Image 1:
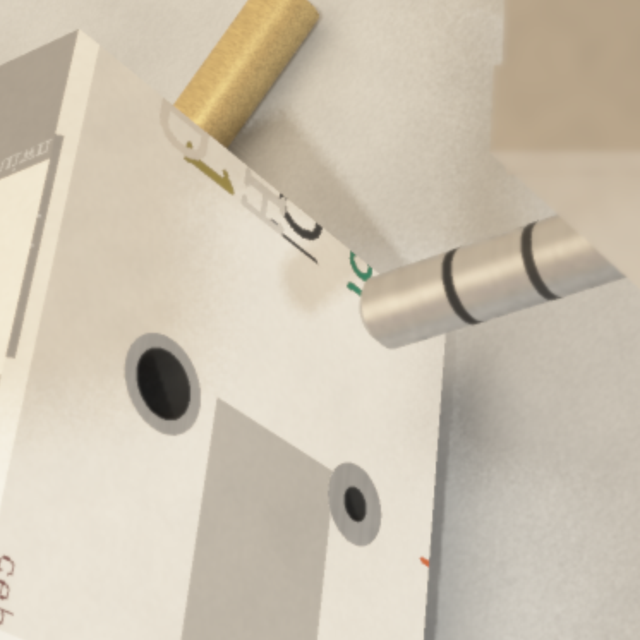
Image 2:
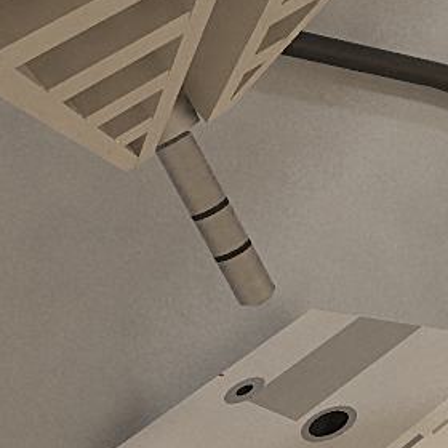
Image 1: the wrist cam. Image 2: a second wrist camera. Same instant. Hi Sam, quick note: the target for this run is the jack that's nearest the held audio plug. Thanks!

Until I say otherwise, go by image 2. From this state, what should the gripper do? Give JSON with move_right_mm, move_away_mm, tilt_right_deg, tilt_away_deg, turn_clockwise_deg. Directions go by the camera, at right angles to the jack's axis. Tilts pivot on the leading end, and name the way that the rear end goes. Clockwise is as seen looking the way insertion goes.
{"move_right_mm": 0.1, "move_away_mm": 0.0, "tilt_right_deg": 0, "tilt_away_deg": 0, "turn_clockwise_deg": 0}
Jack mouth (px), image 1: (163, 384)
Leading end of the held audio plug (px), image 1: (375, 315)
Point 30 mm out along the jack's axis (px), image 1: (435, 296)
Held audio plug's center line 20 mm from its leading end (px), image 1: (579, 249)
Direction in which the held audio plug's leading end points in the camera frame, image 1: [-0.87, 0.23, 0.44]
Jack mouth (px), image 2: (328, 423)
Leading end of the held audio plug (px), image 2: (259, 300)
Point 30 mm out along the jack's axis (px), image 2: (242, 266)
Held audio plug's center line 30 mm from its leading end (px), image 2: (169, 136)
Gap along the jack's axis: 23.8 mm
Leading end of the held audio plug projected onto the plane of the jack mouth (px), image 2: (328, 423)
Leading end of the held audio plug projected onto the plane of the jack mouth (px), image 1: (164, 383)
